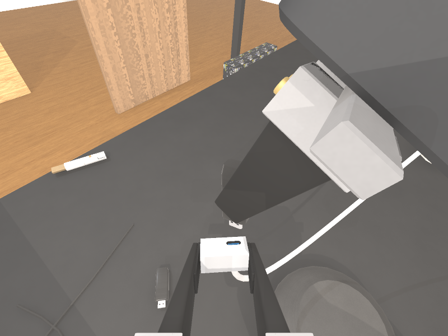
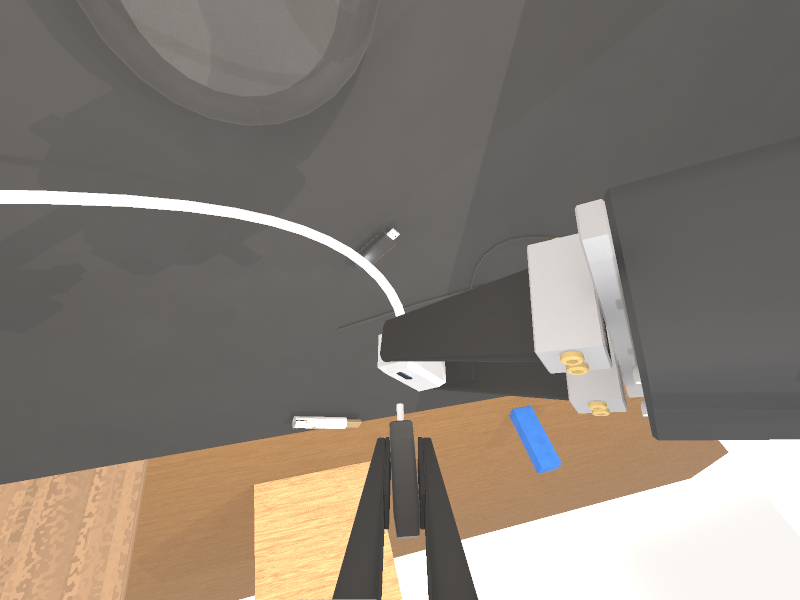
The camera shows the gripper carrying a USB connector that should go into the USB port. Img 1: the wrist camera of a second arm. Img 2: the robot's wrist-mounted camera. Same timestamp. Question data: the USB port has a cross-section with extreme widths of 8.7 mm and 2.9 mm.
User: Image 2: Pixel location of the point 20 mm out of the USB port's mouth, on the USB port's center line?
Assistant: (404, 428)
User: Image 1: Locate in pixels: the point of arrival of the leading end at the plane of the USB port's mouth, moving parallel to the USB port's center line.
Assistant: (234, 240)
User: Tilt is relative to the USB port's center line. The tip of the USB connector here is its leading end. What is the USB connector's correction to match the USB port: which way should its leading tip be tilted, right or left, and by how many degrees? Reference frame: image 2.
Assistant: Right, 4 degrees
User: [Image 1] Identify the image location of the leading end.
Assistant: (235, 225)
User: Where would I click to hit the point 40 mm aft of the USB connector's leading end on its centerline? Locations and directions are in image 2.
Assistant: (407, 531)
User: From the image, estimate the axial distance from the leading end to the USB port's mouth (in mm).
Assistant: 12.0 mm
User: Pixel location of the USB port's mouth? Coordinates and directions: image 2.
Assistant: (404, 375)
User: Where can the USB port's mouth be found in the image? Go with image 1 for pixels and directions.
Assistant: (233, 242)
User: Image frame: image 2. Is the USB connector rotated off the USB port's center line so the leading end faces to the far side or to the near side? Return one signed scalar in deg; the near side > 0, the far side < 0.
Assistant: -1
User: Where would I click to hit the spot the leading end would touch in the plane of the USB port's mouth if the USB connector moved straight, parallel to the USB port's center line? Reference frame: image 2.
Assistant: (399, 376)
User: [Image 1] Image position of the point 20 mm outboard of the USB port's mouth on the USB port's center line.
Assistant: (234, 217)
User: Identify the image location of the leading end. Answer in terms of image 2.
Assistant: (399, 406)
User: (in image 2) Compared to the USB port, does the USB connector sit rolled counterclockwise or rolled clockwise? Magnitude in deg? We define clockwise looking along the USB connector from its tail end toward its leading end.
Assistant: Clockwise, 33 deg
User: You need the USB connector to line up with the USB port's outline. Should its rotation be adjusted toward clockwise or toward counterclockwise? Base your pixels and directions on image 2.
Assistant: It should be adjusted toward counterclockwise.
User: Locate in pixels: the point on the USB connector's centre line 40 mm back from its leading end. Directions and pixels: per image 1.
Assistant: (236, 167)
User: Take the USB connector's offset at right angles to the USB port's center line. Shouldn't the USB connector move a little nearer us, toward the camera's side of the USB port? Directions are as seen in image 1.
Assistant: Yes
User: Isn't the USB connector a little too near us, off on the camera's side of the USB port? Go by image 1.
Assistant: No
